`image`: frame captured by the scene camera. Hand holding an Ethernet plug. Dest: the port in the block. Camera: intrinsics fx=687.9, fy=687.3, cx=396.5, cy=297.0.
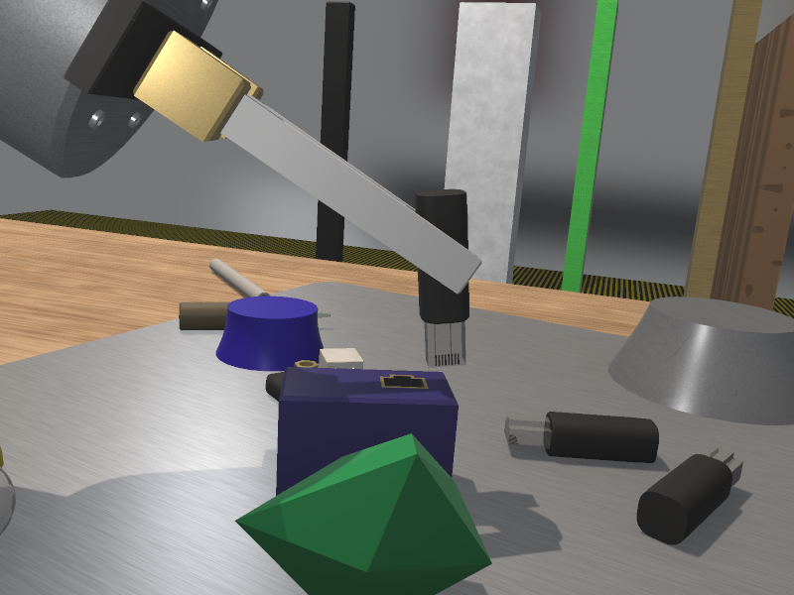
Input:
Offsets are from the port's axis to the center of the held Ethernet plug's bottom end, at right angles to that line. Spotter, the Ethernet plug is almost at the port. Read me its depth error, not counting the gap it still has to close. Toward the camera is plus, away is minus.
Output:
-2.3 mm

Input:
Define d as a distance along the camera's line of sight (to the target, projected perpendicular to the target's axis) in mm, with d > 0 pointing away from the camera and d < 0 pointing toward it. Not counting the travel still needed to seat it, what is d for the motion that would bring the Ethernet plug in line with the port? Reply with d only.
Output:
-2.3

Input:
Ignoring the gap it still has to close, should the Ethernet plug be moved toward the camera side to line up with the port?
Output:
Yes

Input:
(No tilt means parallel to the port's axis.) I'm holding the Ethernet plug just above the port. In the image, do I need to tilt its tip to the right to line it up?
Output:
No

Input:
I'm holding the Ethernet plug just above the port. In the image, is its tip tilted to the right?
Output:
Yes

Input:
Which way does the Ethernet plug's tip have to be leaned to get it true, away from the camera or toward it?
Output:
Toward

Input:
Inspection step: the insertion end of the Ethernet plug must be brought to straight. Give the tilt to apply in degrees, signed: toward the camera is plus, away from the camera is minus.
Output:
3°

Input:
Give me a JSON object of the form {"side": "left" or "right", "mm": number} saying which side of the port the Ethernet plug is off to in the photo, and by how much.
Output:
{"side": "right", "mm": 12.5}
